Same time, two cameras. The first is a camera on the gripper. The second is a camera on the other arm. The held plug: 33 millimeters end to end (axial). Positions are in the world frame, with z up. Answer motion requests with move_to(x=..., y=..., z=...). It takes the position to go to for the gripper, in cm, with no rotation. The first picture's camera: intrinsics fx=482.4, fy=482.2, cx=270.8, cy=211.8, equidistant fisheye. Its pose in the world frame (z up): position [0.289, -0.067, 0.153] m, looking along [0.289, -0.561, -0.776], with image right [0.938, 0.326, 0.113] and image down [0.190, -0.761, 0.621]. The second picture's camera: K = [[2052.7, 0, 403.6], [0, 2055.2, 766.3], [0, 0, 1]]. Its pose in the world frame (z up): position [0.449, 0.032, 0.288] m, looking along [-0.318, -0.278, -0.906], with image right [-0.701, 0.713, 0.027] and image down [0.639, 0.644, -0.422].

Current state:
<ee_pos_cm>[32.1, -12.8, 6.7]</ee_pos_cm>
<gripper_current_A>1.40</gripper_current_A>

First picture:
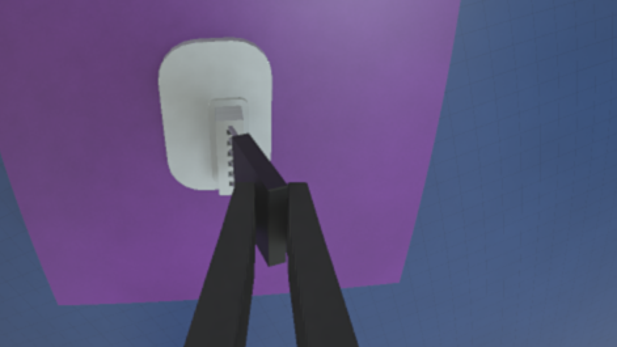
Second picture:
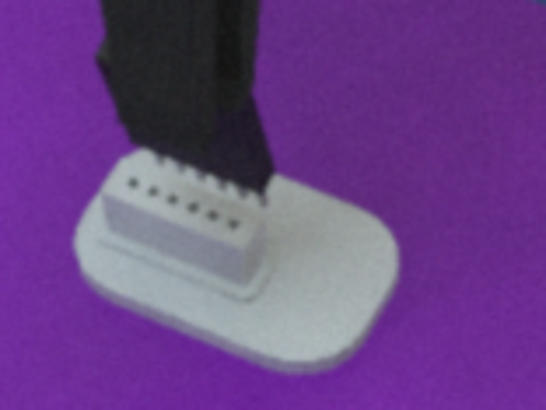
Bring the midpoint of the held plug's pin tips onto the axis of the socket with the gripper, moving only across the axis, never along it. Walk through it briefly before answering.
Now at [32.1, -12.8, 6.7]
Move by [0.2, -0.5, 0.0]
x: 32.1 + 0.2 = 32.3
y: -12.8 - 0.5 = -13.3
z: 6.7 + 0.0 = 6.7
Final answer: move_to(x=32.3, y=-13.3, z=6.7)
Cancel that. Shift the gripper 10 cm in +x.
move_to(x=42.1, y=-12.8, z=6.7)
